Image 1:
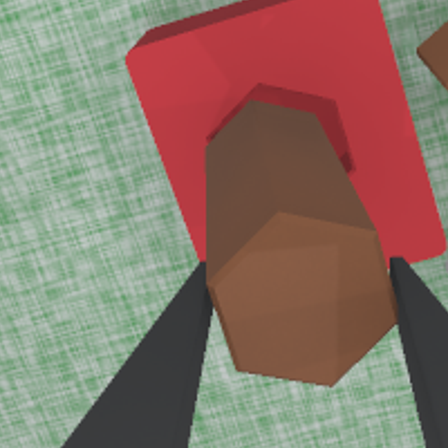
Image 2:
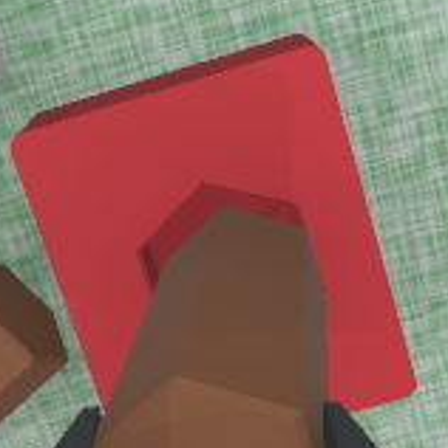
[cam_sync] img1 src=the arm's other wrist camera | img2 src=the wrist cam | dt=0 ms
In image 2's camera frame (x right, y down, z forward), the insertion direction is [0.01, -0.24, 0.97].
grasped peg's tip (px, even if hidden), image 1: x=269, y=158
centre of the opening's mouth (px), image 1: x=281, y=154
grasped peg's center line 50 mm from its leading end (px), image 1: x=286, y=227
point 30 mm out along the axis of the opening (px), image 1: x=280, y=194
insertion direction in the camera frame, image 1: [0.01, -0.26, 0.96]
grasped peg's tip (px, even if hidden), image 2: x=247, y=279
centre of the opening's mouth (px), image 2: x=230, y=272
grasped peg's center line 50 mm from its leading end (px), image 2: x=229, y=379
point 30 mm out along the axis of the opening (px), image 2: x=234, y=320
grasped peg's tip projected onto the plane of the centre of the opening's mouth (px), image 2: x=246, y=273
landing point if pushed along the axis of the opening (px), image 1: x=269, y=153
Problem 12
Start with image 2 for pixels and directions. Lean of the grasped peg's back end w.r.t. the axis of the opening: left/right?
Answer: left
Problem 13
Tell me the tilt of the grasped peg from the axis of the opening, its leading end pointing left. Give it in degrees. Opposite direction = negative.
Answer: -6
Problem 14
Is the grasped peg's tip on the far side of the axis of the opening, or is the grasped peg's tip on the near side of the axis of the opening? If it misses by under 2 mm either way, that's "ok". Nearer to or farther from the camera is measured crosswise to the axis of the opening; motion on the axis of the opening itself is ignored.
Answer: ok
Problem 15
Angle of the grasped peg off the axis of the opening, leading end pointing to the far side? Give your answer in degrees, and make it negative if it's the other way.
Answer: -1
